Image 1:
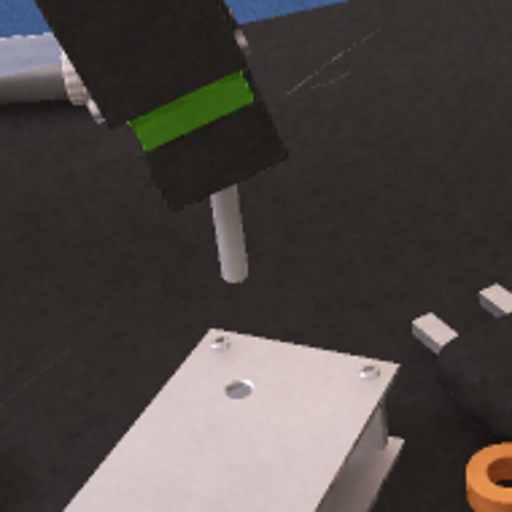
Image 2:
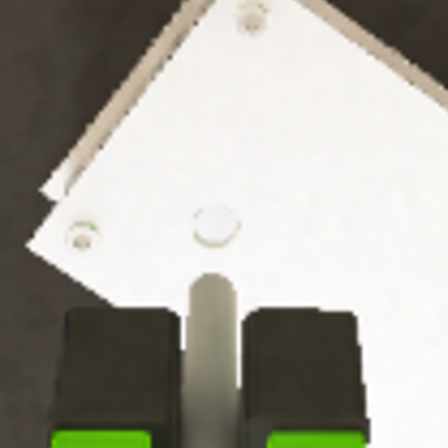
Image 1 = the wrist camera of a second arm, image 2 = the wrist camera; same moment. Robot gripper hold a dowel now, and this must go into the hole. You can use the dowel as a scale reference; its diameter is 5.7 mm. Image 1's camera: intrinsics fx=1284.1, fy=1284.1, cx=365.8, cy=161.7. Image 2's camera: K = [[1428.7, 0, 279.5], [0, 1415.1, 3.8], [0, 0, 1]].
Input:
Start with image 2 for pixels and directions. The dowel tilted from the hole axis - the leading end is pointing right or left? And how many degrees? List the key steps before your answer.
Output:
Leading end at (212, 293)
30 mm back along its center line: (209, 418)
If it were straight, that would be at (221, 418)
The difference has a component of 11.2 px left
At about 10.35 px/mm, that's 11.2 / 10.35 = 1.1 mm
Its rear end leans asin(1.1 / 30) = 2° that way, so its leading end points right
Final answer: Right, 2°

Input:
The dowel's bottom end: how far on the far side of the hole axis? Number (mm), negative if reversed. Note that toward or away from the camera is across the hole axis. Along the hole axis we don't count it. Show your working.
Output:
Image 2: leading end at (212, 293), hole at (215, 226)
Image 1: leading end at (235, 276), hole at (239, 389)
Let g be the gap along the axis, d the offset away from image 2's camera, and s the offset to the right in image 2
s ≈ -1.1 mm
In image 2 it looks 7.7 mm out along the axis: 0.36 g + 0.93 d + 0.01 s = 7.7
In image 1 it looks 24.3 mm out along the axis: 0.79 g - 0.1 d - 0.61 s = 24.3
Solving: g = 29.5 mm, d = -3.1 mm
Final answer: -3.1

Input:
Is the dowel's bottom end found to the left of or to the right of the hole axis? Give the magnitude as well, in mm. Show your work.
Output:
Leading end at (212, 293), hole at (215, 226)
Gap along the axis ≈ 29.6 mm
Pushed straight in, it lands at (205, 207)
Its miss has a component of 8.1 px left
Scale that way ≈ 7.27 px/mm
Offset = 8.1 / 7.27 = 1.1 mm
Final answer: Left, 1.1 mm

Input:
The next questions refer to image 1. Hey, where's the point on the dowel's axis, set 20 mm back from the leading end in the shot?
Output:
(224, 196)

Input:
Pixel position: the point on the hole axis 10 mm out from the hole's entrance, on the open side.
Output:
(234, 354)

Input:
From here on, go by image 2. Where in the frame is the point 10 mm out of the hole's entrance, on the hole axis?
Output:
(218, 253)

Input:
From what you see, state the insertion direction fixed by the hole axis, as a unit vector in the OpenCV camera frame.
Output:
[-0.08, -0.21, 0.98]

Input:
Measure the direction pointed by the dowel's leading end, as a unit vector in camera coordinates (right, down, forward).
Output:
[-0.04, -0.21, 0.98]

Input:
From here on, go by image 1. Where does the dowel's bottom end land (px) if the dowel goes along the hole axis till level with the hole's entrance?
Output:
(250, 383)

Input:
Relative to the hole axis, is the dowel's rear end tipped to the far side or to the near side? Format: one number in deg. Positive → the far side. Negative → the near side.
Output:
+2
